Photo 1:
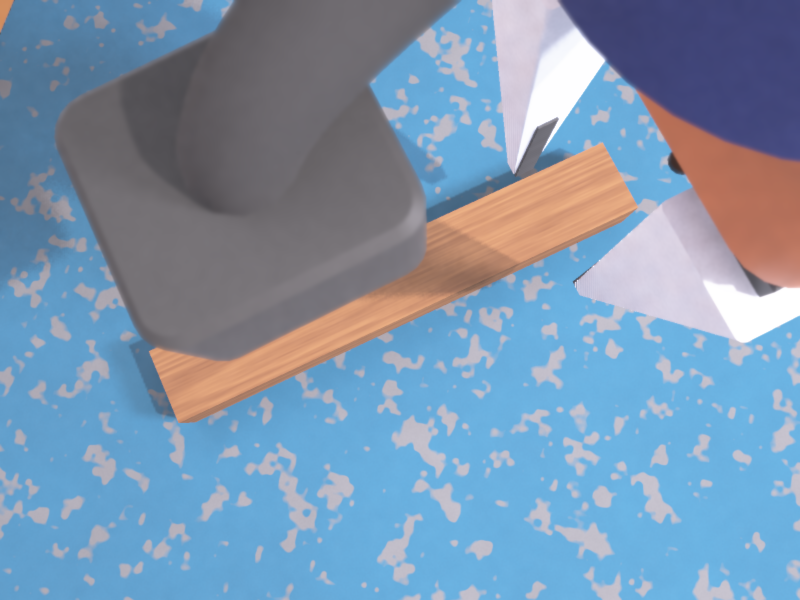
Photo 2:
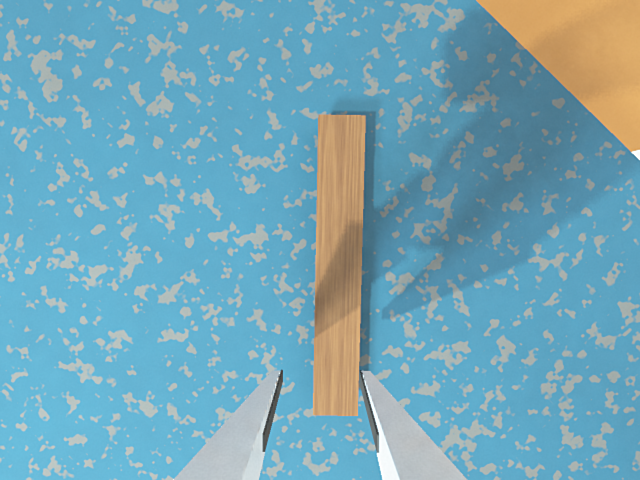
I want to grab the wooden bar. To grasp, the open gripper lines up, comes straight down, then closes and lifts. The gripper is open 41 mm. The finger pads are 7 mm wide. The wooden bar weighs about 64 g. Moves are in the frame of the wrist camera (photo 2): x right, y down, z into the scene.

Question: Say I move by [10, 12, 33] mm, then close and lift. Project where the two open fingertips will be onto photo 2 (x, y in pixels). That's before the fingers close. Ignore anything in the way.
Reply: [305, 366] and [366, 366]

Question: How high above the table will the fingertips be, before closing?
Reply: 9 mm

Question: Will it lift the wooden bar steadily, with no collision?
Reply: Yes

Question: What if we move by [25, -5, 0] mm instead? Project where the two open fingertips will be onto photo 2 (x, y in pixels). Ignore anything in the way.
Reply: [329, 366] and [405, 367]
